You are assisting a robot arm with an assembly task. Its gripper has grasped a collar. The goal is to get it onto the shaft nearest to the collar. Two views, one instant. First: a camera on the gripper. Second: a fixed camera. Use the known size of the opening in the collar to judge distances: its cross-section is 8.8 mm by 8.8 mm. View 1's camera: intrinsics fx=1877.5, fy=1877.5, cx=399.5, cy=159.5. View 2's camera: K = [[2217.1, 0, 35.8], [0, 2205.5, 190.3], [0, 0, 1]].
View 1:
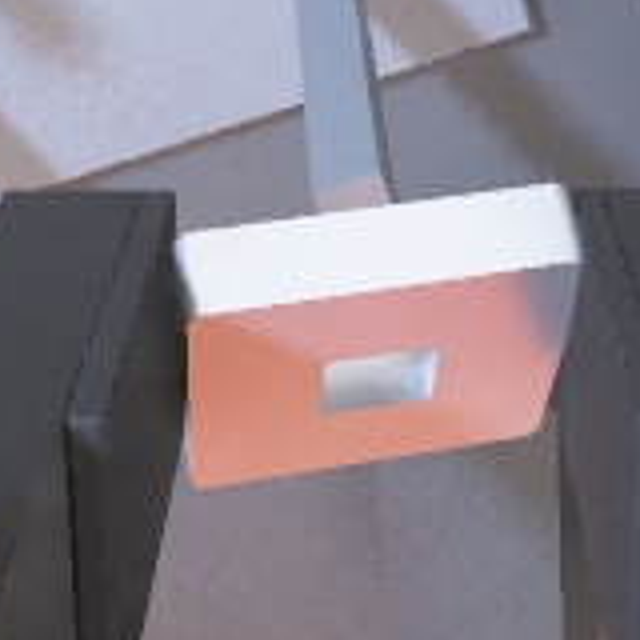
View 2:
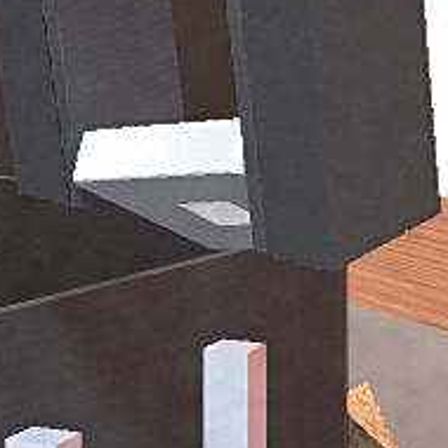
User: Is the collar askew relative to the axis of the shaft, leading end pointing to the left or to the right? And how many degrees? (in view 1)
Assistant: left, 5°
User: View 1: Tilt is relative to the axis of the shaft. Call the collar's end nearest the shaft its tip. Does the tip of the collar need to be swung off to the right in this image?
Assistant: Yes.
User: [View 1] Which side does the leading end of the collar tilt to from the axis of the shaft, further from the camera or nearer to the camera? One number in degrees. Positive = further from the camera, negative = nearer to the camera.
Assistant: -26
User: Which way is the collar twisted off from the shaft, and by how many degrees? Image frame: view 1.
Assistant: Clockwise, 19°
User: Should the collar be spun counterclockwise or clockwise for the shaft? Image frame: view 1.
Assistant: Counterclockwise
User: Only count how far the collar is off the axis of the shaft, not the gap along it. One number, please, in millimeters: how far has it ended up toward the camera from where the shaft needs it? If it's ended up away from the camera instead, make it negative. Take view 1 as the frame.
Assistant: +3 mm
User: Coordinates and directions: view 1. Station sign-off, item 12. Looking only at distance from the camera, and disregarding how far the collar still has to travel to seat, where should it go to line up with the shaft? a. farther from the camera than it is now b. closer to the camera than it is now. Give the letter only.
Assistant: a
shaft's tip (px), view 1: (357, 211)
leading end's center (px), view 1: (361, 303)
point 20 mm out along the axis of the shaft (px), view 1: (374, 348)
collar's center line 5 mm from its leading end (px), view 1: (374, 359)
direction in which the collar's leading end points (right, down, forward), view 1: [-0.21, -0.82, 0.53]
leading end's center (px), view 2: (223, 213)
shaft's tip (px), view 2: (235, 346)
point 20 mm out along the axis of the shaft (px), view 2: (235, 197)
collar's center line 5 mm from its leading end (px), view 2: (230, 177)
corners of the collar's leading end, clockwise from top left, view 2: (68, 181), (236, 171), (380, 245), (212, 250)
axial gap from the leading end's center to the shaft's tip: 18 mm
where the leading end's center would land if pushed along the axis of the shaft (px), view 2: (224, 350)
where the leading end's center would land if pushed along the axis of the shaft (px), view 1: (346, 180)
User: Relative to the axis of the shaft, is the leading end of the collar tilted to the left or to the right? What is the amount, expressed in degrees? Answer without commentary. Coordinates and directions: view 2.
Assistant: left, 11°
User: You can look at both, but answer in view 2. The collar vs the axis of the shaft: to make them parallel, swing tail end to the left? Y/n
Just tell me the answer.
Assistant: yes
